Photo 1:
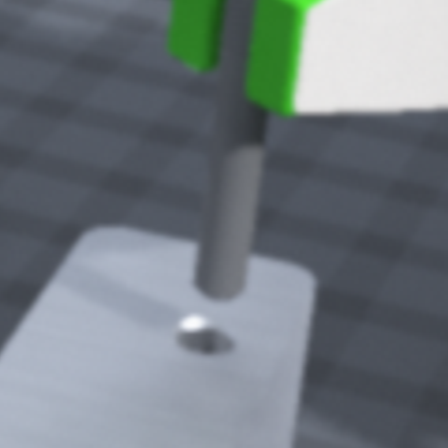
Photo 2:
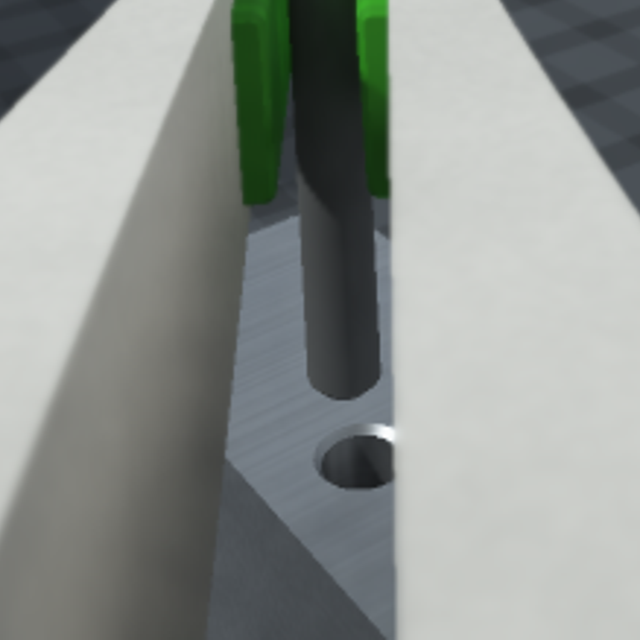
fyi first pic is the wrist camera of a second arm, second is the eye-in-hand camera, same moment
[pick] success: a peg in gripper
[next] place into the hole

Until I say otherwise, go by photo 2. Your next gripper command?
Shift the peg 1 mm right. Then push it straight in.
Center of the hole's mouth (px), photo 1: (205, 336)
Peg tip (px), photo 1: (218, 292)
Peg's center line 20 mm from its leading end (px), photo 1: (237, 141)
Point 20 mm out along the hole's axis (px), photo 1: (223, 190)
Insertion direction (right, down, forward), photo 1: [-0.07, 0.87, 0.48]
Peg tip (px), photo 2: (344, 383)
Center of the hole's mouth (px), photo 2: (362, 455)
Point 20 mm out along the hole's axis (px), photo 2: (348, 234)
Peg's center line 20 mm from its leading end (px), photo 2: (333, 162)
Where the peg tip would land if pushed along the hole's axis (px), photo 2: (349, 457)
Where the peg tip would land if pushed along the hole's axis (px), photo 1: (212, 340)
